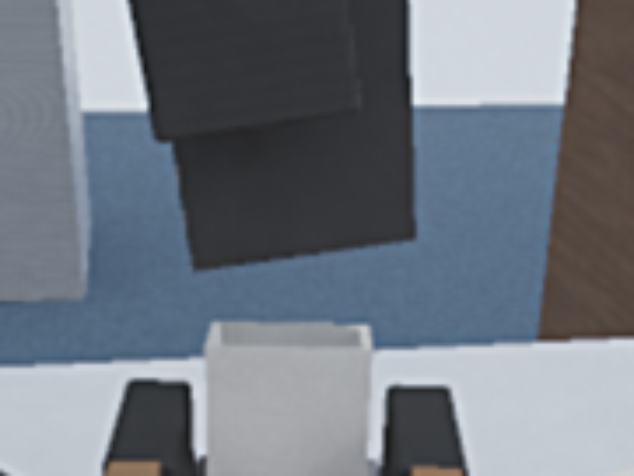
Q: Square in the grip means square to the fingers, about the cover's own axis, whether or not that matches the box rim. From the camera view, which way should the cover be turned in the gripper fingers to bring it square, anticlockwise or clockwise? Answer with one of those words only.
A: clockwise

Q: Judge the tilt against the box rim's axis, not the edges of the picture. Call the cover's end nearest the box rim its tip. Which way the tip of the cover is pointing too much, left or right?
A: It points too much to the right.

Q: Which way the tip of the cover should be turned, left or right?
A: It should be turned to the left.

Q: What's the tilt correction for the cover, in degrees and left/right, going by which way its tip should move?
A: 6° left

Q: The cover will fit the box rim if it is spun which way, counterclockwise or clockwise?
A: clockwise

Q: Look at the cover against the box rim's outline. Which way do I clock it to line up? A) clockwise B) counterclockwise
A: A

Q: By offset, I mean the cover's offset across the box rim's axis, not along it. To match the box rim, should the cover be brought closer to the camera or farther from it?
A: Closer

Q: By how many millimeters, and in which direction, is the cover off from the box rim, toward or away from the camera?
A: 3.2 mm away from the camera

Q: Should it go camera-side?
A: Yes.

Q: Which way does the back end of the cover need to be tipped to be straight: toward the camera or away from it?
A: The back end needs to be tipped away from the camera.

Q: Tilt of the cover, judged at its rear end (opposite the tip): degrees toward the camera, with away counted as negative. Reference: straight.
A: 15°
